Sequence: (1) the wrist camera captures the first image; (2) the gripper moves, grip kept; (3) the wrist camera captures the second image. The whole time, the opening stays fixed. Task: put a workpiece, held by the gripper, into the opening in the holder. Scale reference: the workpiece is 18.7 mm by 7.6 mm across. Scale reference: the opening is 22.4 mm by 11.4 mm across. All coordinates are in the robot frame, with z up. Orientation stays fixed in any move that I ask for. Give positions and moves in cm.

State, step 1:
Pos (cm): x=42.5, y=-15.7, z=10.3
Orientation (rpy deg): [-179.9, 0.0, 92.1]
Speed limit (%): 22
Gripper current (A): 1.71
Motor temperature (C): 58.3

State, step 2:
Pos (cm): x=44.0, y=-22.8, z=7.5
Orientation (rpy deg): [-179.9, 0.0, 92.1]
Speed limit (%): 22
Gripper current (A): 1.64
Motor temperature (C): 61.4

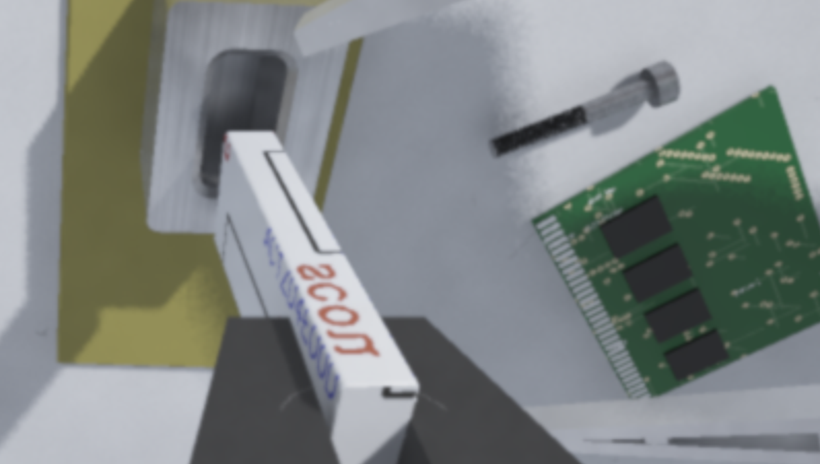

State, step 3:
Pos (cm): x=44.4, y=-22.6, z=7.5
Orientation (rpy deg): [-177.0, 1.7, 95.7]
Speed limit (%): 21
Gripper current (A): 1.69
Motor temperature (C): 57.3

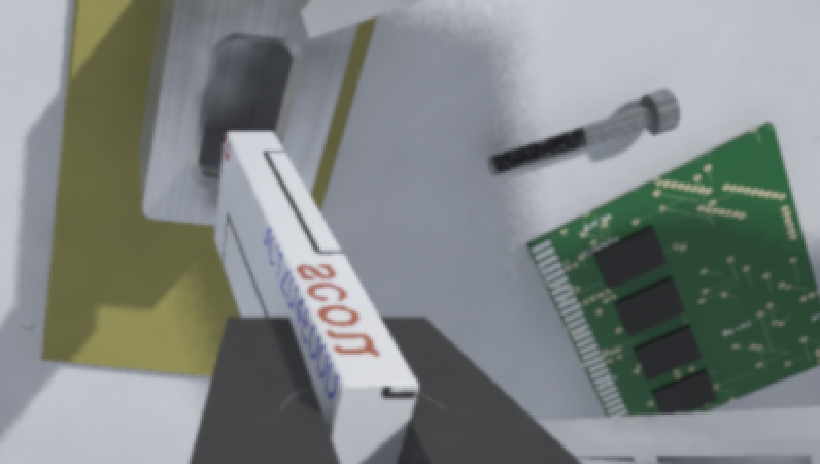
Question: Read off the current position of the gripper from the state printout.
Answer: x=44.4, y=-22.6, z=7.5
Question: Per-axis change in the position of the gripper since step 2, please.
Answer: x=0.4, y=0.2, z=0.0
